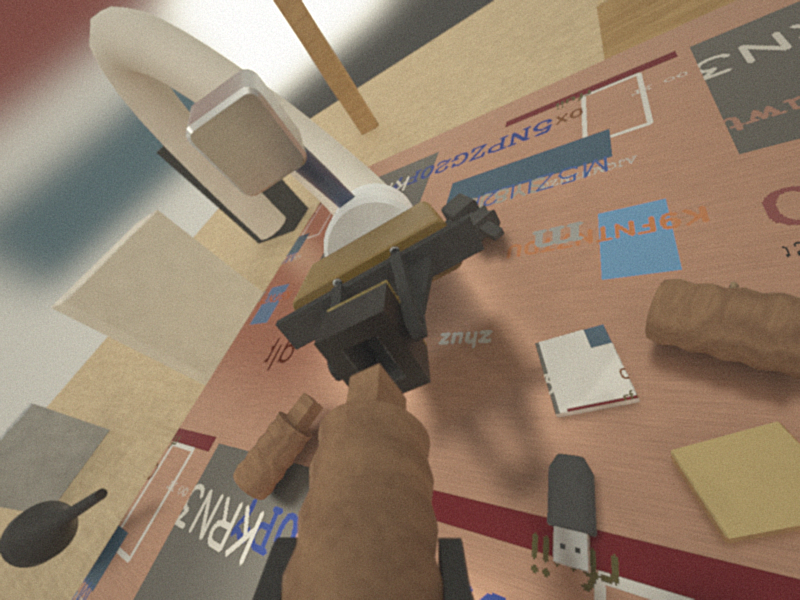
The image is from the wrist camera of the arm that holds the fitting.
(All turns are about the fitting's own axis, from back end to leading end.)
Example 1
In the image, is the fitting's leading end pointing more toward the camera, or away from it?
Away

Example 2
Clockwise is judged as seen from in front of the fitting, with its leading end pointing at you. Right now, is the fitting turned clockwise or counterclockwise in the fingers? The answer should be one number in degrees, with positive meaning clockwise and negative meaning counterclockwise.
29

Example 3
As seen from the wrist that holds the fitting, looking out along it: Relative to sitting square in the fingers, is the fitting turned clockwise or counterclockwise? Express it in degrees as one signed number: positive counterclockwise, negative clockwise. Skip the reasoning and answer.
29

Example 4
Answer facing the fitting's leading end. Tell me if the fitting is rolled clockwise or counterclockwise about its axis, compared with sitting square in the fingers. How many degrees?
29 degrees clockwise
